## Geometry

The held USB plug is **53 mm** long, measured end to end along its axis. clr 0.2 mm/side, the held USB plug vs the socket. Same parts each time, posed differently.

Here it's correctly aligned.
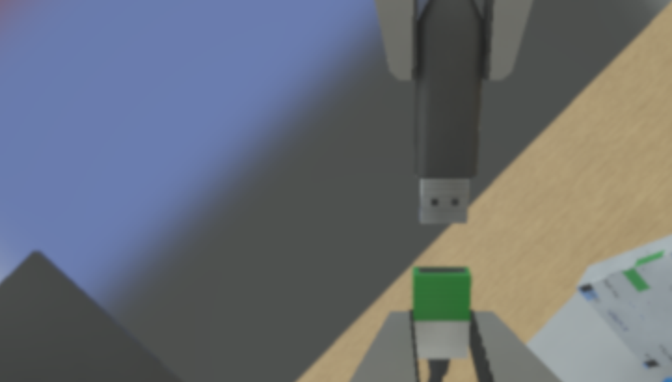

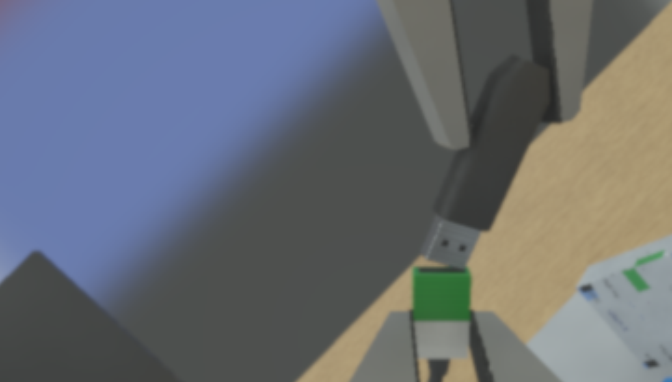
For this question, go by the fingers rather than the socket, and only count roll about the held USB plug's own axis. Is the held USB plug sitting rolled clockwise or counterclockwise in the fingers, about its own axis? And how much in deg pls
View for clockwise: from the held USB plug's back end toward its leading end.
4° clockwise

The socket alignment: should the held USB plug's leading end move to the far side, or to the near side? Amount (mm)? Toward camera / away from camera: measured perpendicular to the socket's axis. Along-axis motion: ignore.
0.0 mm

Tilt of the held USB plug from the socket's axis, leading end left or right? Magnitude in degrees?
21° left

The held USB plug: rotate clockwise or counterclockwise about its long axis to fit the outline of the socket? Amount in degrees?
17° clockwise

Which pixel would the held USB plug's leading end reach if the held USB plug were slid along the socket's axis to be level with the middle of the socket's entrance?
[441, 270]

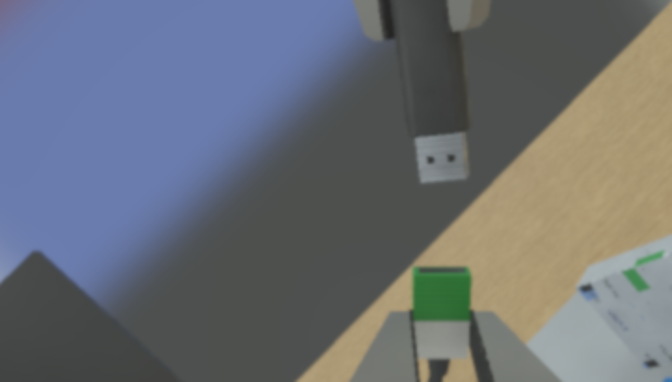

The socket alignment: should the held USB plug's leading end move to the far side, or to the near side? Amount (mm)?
3.3 mm to the near side

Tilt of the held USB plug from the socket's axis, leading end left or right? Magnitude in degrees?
8° right

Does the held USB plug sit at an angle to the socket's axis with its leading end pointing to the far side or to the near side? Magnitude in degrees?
1° to the far side

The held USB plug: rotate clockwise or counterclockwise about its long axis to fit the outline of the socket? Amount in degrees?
15° counterclockwise

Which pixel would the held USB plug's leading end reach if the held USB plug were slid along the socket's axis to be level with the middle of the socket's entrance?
[442, 266]
